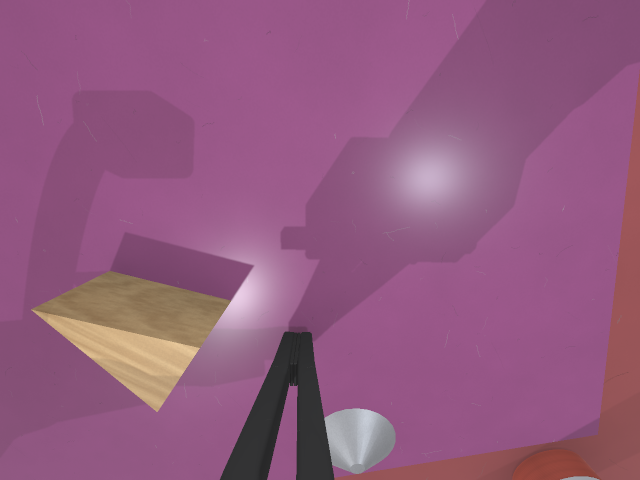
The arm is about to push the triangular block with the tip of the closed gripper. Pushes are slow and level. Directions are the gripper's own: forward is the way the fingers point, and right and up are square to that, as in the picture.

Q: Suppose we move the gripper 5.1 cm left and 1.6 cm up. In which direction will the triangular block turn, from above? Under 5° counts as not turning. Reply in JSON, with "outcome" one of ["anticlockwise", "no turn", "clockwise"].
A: {"outcome": "anticlockwise"}

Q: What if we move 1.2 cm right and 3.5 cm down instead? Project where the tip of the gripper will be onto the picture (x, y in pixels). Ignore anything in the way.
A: (318, 391)

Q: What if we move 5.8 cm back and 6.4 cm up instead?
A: (276, 286)
